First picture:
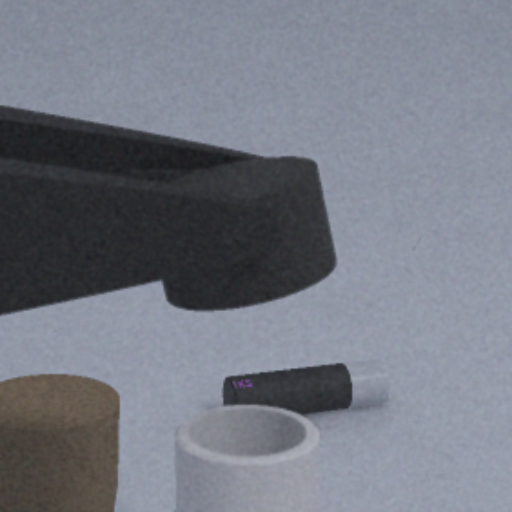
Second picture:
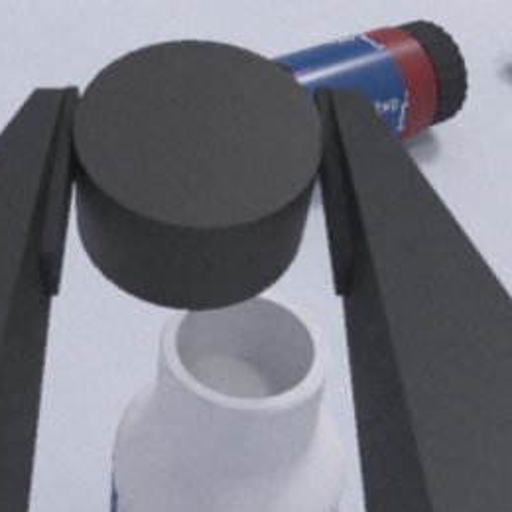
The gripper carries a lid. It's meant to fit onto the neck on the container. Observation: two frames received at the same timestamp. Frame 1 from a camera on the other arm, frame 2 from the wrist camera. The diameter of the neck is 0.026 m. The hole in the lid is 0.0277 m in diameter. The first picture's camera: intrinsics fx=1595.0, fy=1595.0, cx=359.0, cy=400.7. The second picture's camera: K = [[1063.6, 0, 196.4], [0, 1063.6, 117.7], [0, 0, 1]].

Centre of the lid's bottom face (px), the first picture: (251, 279)
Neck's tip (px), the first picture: (247, 431)
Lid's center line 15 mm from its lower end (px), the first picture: (233, 199)
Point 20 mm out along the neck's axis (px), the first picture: (248, 327)
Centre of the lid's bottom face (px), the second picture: (190, 214)
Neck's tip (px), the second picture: (245, 343)
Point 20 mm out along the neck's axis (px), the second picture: (259, 245)
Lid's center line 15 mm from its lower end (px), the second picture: (197, 142)
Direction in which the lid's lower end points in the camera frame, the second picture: [-0.07, 0.67, 0.74]
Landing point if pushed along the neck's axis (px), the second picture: (178, 342)
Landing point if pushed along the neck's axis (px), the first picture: (251, 409)

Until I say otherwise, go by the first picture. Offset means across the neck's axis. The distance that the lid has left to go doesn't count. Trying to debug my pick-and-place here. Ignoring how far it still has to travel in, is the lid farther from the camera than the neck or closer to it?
Farther

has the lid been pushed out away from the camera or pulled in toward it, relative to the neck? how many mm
pushed out away from the camera, 10 mm

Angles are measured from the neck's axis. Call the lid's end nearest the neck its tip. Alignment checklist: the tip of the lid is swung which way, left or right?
right

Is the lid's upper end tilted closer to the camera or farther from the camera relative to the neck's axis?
Farther

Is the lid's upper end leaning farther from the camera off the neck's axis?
Yes

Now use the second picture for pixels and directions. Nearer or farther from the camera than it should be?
nearer
